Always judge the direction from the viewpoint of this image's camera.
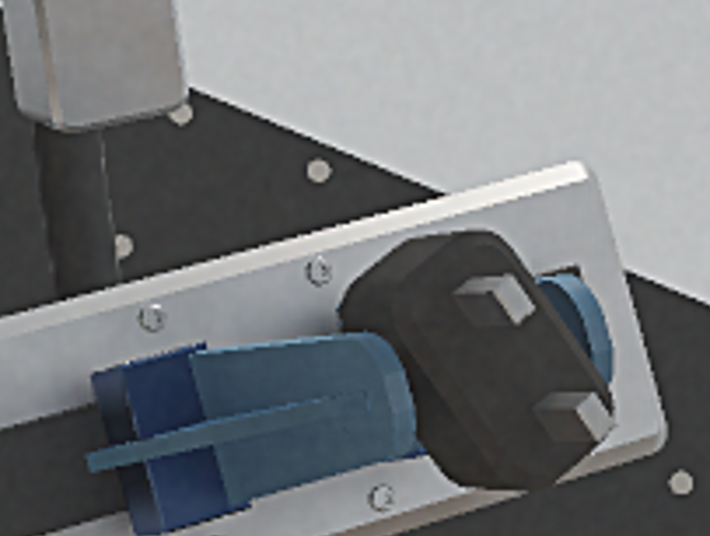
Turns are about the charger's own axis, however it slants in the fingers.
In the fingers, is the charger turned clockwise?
No
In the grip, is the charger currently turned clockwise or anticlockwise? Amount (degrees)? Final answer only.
22° anticlockwise
